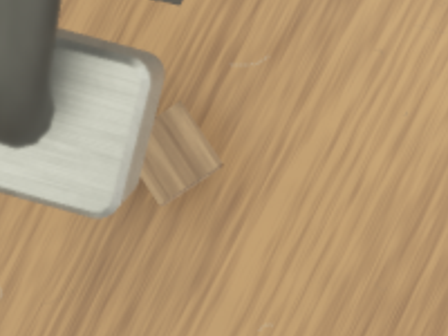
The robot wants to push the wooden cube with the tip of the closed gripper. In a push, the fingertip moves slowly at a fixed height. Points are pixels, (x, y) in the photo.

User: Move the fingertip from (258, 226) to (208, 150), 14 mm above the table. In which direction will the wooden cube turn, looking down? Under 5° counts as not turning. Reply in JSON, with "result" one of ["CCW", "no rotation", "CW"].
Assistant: {"result": "CCW"}

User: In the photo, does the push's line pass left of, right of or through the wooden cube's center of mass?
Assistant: Right of it

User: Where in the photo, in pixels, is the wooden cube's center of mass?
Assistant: (171, 154)

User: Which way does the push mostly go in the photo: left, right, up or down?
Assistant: up
